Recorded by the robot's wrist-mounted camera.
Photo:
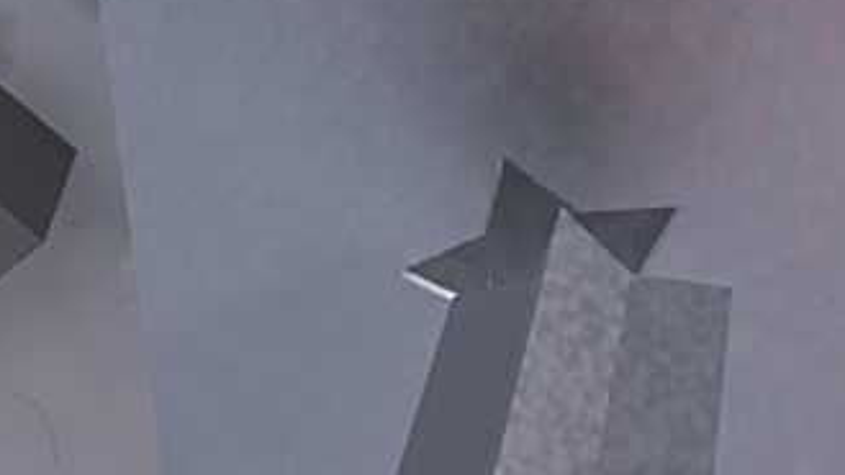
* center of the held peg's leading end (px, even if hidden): (602, 315)
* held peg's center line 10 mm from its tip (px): (579, 426)
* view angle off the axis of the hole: 42 deg
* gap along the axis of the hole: 9 mm
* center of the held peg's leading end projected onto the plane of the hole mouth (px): (593, 225)
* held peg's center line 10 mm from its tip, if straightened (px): (612, 429)
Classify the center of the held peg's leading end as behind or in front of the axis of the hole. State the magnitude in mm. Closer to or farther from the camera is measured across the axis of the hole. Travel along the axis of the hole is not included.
in front, 5 mm
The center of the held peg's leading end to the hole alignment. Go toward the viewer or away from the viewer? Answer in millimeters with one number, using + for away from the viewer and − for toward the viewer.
5
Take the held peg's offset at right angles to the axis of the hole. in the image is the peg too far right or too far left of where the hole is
too far right
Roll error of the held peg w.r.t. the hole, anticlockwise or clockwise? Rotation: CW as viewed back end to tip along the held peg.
clockwise
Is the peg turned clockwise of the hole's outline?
Yes.
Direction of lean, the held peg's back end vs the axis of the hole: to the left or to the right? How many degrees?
left, 12 deg
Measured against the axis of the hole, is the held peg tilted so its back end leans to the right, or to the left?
left
